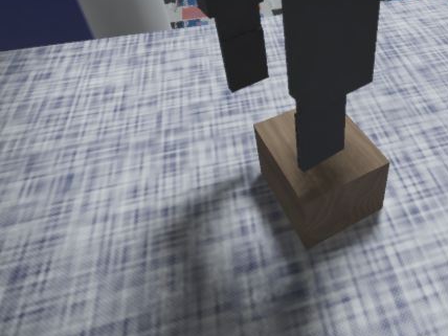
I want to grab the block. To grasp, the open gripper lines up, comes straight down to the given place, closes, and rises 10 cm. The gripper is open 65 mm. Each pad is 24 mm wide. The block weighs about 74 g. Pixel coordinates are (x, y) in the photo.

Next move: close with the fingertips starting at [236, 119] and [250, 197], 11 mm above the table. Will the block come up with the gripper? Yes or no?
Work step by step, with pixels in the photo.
Way in: clear.
The fingers overlap it by 30 mm from their tips.
They only catch its edge, so the first finger pushes it aside.
Answer: No
